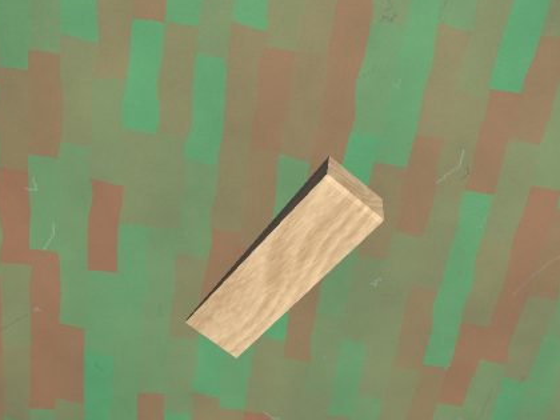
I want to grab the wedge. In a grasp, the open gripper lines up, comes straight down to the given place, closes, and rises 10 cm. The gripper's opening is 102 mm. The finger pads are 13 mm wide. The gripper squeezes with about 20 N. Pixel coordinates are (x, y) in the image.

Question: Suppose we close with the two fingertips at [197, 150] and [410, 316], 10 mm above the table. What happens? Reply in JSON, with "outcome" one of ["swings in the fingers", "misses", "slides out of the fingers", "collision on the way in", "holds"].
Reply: {"outcome": "holds"}
